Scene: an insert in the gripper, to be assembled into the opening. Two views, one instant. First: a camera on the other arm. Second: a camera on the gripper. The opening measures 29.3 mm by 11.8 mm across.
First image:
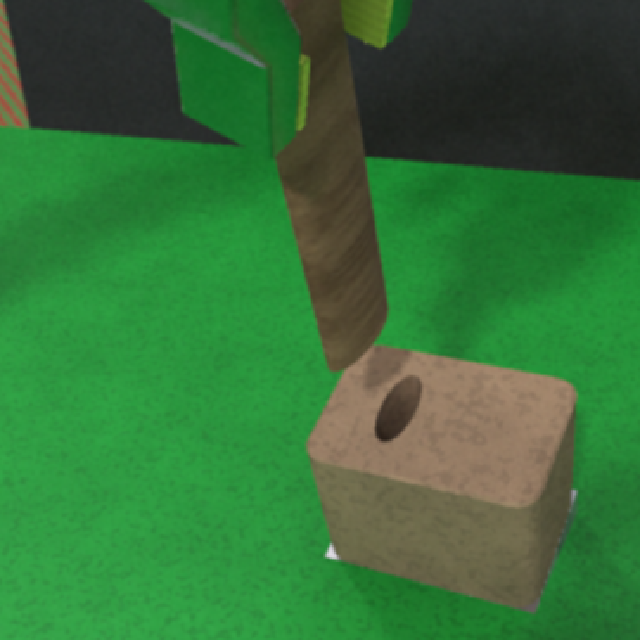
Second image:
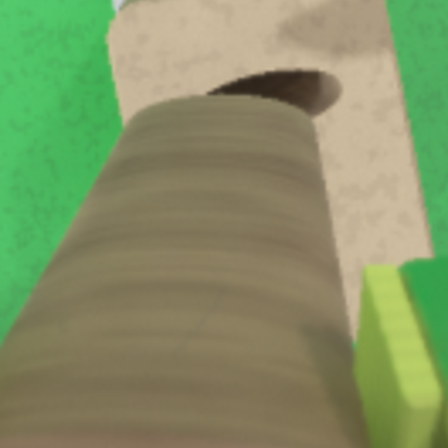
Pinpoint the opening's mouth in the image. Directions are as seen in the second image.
(266, 102)

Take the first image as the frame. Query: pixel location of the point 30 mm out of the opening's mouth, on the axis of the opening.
(388, 341)

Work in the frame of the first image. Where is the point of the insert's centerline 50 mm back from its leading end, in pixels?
(332, 209)

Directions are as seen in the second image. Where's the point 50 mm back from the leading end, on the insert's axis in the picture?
(202, 227)

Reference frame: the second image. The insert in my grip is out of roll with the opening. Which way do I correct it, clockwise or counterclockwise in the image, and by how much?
Counterclockwise, by 11.0°.

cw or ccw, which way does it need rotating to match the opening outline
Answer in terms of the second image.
ccw

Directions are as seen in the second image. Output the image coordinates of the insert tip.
(220, 127)

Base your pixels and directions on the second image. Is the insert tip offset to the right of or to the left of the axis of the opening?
Left

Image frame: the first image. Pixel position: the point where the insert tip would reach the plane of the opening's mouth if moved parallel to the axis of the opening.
(374, 427)

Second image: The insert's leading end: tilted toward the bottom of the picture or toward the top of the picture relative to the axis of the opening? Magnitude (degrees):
Up, 3.4 degrees

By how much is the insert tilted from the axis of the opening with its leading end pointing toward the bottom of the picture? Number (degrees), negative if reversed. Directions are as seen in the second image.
-3.4

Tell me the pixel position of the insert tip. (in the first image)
(358, 338)

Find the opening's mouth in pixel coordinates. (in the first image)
(398, 407)

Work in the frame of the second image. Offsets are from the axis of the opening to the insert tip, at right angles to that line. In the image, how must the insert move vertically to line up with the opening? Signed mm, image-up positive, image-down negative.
-2.4 mm

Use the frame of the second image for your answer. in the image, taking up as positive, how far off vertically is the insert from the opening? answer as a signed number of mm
+2.4 mm

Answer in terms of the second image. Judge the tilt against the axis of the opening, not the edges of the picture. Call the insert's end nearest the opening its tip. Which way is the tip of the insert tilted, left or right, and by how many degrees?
Right, 5.3 degrees

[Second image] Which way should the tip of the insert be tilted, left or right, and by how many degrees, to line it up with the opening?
Left, 5.3 degrees

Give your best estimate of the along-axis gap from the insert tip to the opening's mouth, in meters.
0.0397 m

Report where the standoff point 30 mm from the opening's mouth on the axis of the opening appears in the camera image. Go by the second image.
(282, 129)

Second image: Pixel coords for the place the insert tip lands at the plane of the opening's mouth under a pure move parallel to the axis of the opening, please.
(209, 91)

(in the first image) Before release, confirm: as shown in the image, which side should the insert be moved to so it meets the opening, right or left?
Right
